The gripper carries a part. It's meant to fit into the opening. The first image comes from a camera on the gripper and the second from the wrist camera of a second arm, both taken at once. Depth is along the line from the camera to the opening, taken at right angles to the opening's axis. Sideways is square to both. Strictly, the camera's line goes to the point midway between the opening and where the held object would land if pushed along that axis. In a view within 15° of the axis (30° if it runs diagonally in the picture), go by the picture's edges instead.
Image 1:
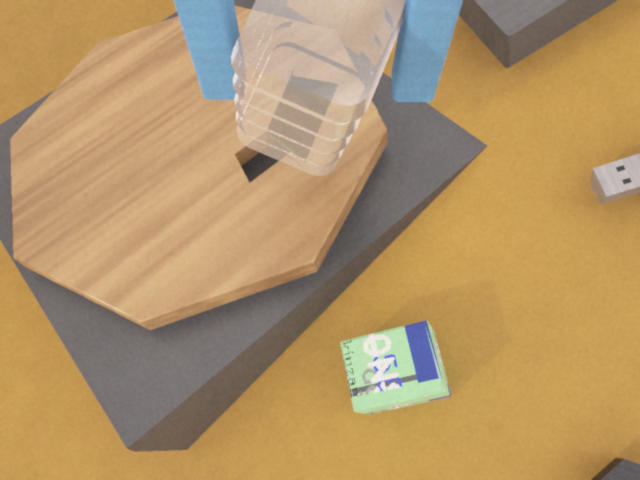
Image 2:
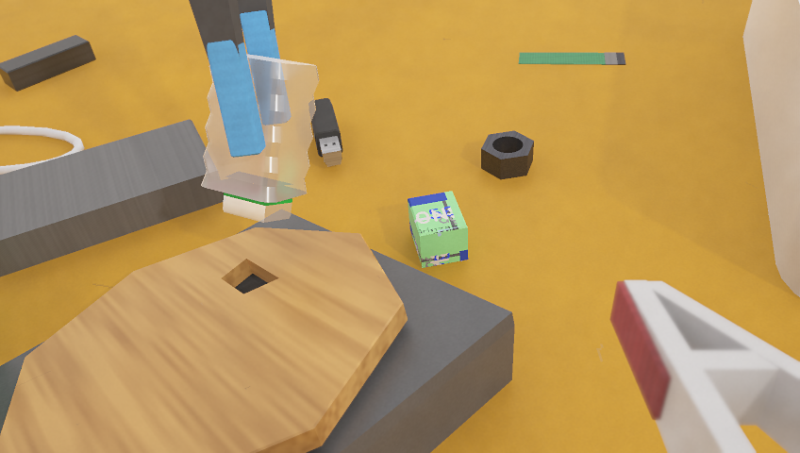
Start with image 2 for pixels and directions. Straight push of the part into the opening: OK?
Not yet. Swing the part's tail end 25° to the left and 6° toward the viewer, pivoting on its tip. Roll it 28° clockwise, as seen from its tail end. Move the part 8.9 mm to the left and 9.0 mm toward the viewer. Then push it straight in.
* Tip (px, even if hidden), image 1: [299, 122]
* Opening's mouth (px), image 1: [268, 148]
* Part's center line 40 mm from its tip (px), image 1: [318, 45]
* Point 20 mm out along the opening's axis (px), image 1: [250, 98]
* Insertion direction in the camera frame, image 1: [0.14, 0.48, 0.87]
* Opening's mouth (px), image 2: [247, 276]
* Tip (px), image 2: [253, 214]
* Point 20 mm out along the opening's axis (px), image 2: [224, 223]
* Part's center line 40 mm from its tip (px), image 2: [264, 87]
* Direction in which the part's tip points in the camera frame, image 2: [-0.14, 0.96, 0.26]
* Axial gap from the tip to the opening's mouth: 15.3 mm
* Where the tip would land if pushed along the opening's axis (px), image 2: [268, 254]
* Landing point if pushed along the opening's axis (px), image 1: [308, 159]
